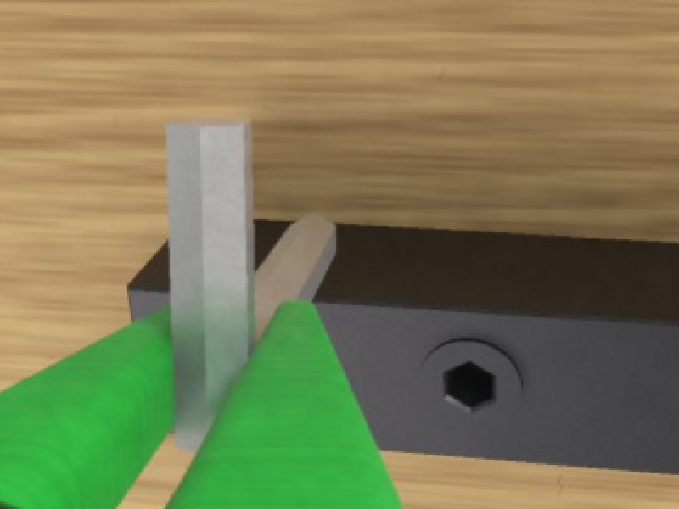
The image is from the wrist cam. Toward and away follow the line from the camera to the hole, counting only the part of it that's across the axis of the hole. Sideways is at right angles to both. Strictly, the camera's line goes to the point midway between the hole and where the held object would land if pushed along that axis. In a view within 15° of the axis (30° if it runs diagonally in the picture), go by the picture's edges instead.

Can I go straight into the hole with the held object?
No. Swing the held object's back end 3° left and 16° away from the camera, pivoting on its leading end. Move the held object 34.4 mm right and 16.1 mm away from the camera. Then push it straight in.
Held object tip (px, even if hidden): (313, 237)
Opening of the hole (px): (469, 387)
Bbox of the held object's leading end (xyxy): [294, 216, 333, 258]
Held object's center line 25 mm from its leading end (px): (292, 272)
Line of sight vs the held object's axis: 14°
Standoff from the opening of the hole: 2.0 mm
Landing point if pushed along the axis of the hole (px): (316, 232)
